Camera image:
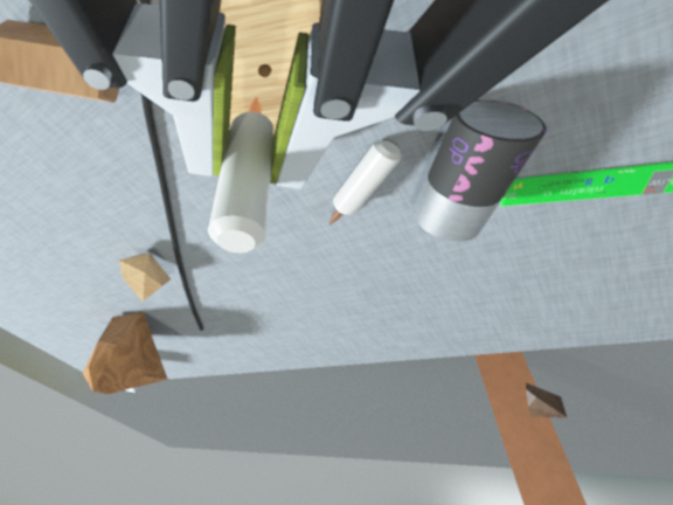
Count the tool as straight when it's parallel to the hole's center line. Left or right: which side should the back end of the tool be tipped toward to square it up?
Left
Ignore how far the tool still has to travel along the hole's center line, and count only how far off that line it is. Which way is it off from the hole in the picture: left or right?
Left
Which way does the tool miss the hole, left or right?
left
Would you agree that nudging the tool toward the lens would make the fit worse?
Yes
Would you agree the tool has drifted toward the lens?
Yes
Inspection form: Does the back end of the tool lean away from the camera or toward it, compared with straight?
The back end leans 4° away from the camera.
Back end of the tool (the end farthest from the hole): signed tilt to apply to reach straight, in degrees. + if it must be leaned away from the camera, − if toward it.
-4°
